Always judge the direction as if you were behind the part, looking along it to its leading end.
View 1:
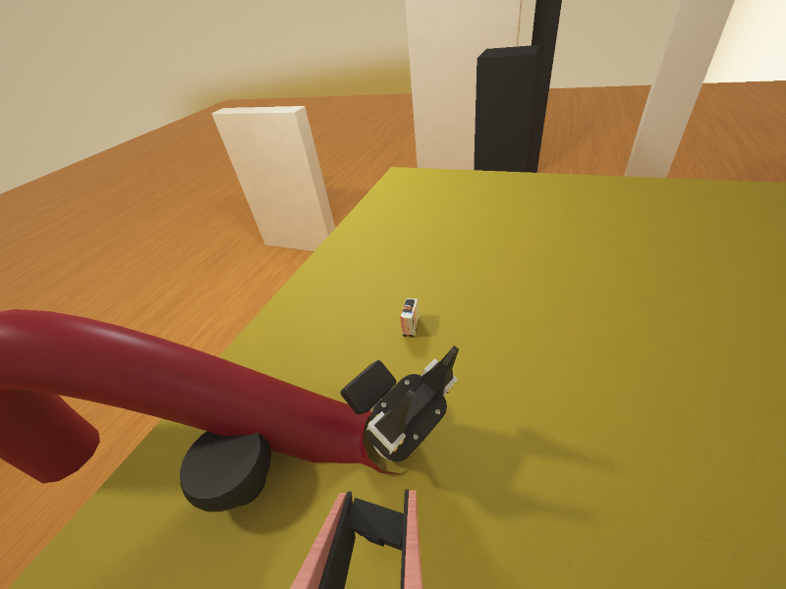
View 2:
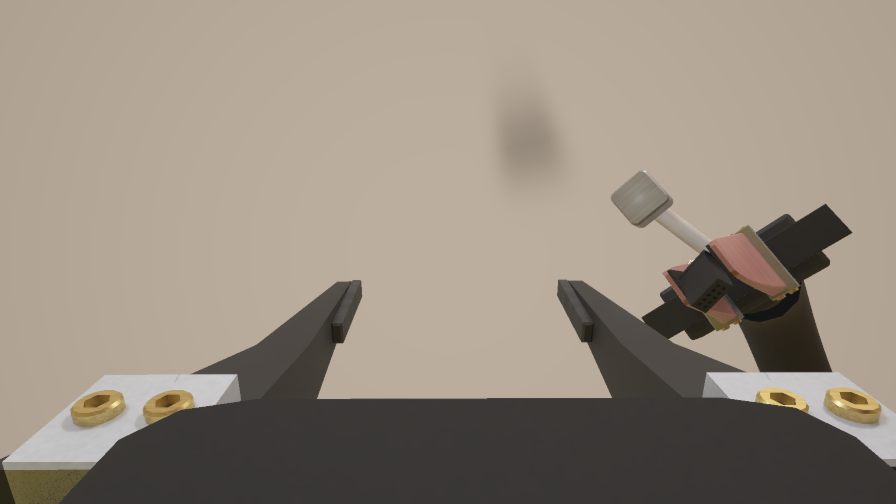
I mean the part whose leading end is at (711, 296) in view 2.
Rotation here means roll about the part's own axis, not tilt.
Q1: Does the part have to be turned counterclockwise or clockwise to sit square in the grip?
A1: counterclockwise

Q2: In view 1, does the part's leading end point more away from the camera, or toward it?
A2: away
